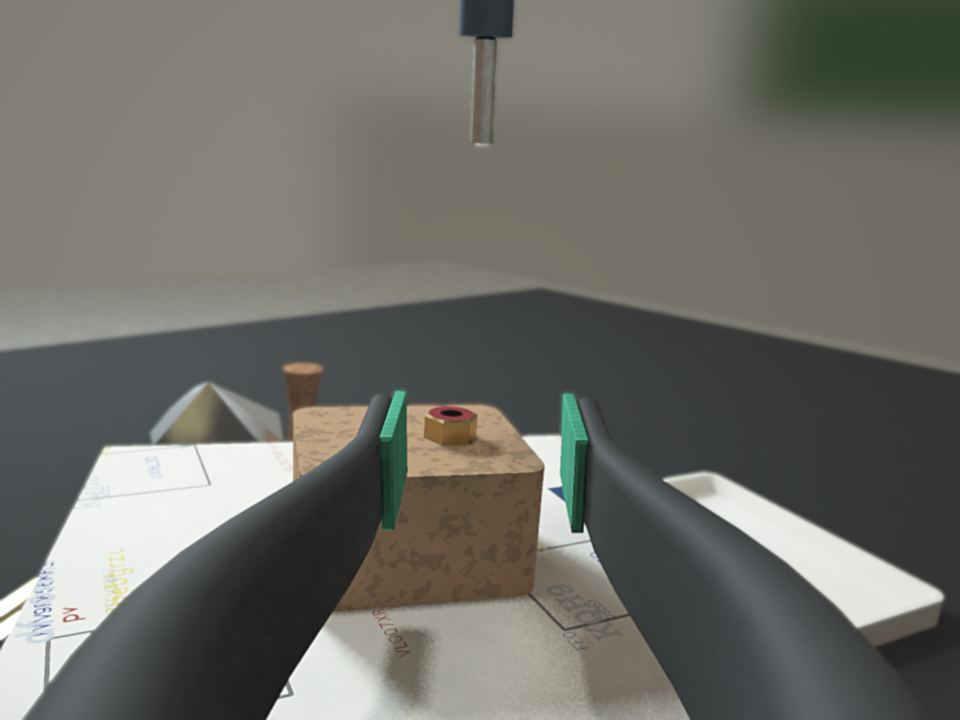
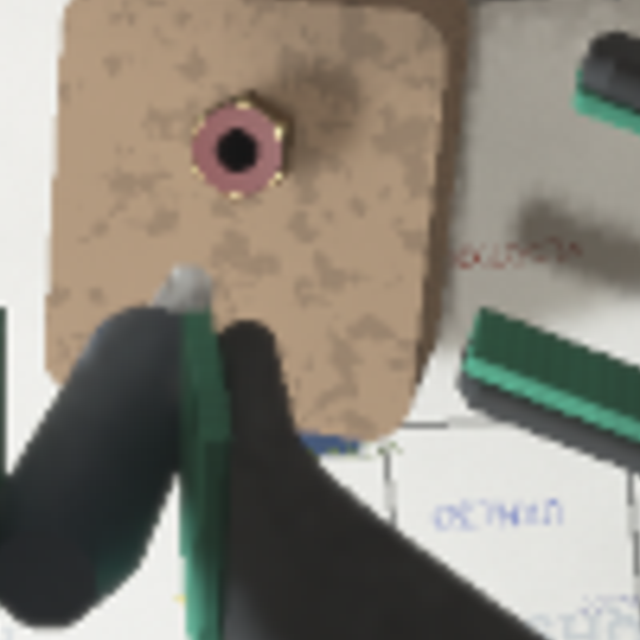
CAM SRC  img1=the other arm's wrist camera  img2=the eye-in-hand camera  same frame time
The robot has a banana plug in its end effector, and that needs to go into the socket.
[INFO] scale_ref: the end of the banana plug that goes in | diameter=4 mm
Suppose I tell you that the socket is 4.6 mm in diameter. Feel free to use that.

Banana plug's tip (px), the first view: x=481, y=146
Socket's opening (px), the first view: x=451, y=413
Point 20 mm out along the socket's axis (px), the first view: x=457, y=315
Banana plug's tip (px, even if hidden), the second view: x=191, y=287
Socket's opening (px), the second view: x=237, y=150
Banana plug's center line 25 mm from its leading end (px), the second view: x=131, y=405
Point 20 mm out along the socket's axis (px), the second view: x=193, y=193
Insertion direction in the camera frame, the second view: [0.27, -0.23, 0.94]
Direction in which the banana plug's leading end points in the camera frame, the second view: [0.20, -0.28, 0.94]
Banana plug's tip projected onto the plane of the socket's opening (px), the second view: x=306, y=152
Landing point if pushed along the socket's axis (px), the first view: x=462, y=424
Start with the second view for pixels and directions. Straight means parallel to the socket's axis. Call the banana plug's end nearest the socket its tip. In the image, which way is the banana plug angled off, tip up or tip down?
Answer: Tip up
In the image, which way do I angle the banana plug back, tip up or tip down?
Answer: Tip down
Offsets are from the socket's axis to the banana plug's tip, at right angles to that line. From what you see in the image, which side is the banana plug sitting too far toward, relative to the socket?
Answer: The right
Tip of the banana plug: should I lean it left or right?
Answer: Right.
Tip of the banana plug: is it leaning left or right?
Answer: Left.
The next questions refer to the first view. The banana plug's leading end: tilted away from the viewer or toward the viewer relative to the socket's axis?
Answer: Away
